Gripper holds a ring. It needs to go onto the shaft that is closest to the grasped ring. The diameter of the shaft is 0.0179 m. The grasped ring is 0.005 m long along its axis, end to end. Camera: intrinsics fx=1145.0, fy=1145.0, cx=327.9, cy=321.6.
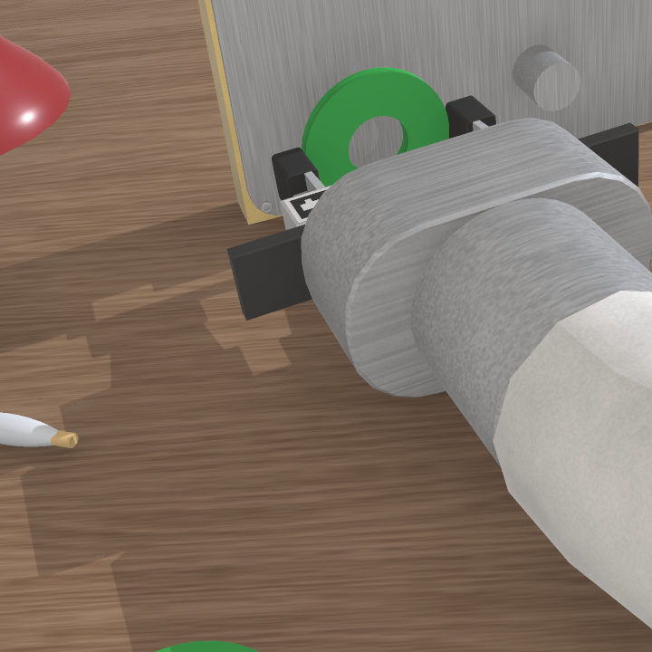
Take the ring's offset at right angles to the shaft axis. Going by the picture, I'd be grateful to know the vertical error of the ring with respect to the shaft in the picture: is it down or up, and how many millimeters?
Up, 1.2 mm
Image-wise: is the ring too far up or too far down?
Too far up
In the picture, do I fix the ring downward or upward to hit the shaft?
Fix it downward in the picture.
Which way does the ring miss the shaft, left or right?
right
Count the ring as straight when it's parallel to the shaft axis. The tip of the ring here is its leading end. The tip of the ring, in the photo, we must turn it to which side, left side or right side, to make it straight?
right
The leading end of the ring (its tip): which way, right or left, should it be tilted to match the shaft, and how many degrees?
Right, 3.1°
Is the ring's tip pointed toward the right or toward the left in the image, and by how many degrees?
Toward the left, 3.1°
